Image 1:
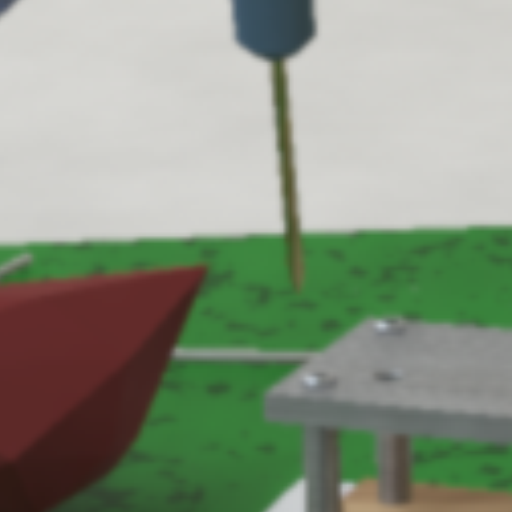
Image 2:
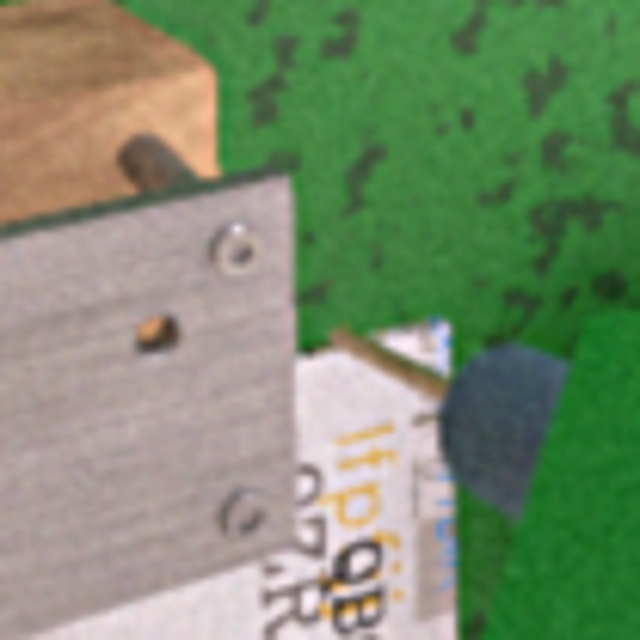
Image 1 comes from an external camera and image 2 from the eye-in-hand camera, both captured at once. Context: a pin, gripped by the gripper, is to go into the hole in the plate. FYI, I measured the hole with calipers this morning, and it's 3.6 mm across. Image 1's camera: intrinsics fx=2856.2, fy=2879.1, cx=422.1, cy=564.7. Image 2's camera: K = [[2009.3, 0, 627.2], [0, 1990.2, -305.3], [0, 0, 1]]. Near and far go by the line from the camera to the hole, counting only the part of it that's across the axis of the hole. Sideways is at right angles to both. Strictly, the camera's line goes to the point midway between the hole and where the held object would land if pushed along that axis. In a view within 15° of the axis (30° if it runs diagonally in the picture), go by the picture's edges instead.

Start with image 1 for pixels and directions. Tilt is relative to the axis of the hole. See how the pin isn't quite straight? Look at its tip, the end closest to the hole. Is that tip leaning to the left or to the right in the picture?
Right
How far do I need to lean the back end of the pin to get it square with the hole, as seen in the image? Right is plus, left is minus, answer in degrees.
2°
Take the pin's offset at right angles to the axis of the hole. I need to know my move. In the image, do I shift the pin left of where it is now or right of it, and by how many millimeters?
Right of it, 11.6 mm
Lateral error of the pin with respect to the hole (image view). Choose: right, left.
Left
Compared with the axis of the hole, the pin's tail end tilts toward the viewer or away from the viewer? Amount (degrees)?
Toward, 16°
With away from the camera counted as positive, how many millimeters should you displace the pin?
-3.0 mm
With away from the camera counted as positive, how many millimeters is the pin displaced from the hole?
3.0 mm
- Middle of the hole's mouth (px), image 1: [389, 375]
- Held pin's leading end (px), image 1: [298, 294]
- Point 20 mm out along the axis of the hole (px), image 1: [384, 227]
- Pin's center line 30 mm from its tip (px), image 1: [280, 88]
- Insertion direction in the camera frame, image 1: [0.02, 0.93, 0.36]
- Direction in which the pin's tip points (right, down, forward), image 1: [0.05, 0.80, 0.59]
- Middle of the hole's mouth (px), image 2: [157, 337]
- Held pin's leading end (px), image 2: [331, 333]
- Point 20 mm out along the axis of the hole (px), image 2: [242, 438]
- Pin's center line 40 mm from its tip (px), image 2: [520, 429]
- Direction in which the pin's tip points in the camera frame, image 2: [-0.45, 0.12, 0.88]
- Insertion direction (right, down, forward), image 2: [-0.53, -0.14, 0.83]
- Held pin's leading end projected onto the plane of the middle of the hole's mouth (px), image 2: [284, 286]
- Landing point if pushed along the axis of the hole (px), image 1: [301, 371]
